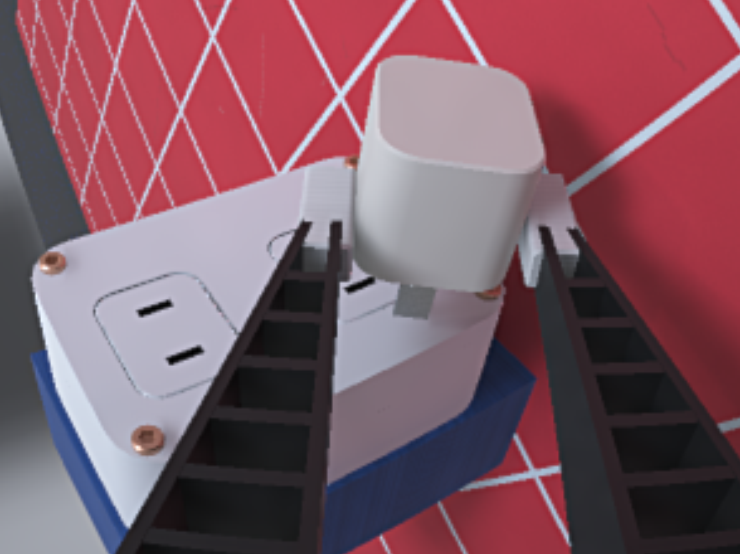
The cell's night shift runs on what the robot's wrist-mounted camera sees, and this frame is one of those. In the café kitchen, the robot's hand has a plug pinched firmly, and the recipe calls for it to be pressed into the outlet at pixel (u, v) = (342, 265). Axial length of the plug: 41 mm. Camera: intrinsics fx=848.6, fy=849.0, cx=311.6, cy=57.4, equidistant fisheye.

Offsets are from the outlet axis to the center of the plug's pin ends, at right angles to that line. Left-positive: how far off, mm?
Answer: -13.5 mm
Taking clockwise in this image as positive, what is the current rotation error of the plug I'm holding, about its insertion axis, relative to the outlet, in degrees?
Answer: +36.4°
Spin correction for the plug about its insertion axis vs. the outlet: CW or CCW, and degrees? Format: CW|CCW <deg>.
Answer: CCW 36.4
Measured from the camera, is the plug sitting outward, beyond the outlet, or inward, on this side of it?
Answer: Inward
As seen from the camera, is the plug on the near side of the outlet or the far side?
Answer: near
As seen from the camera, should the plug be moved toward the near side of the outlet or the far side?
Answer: far
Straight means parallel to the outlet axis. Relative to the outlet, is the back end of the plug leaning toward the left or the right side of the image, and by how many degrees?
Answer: Toward the right side, 3.2 degrees
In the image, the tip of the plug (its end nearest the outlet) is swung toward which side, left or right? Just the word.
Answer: left
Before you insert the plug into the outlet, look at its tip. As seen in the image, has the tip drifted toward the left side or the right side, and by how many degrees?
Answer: The left side, 3.2 degrees
